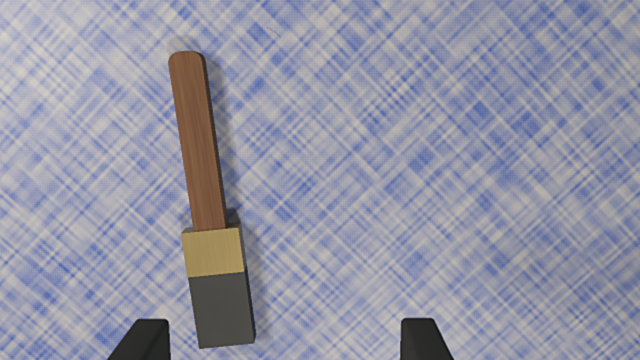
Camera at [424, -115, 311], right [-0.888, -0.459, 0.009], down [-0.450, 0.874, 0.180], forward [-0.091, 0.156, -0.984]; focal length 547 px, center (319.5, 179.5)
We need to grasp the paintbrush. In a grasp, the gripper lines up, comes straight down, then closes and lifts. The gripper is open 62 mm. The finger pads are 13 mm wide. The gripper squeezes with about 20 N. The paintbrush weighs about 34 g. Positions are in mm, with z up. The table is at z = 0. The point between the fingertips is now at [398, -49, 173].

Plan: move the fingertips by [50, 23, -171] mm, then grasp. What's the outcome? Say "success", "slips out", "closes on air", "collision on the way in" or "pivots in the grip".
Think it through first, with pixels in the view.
Open fingertips: [152, 199] and [259, 198]
Their height above the table: 2 mm
Way in: clear.
The fingers overlap it by 10 mm from their tips.
Width at the pads: 18 mm
Once gripped, the pads press on it head-on.
Weight: about 34 g
Center of mass: [210, 222], 12 mm horizontally from the middle of where it's gripped
The pads can hold that.
Answer: success

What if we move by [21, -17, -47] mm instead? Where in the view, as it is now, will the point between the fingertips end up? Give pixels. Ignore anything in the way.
[261, 213]
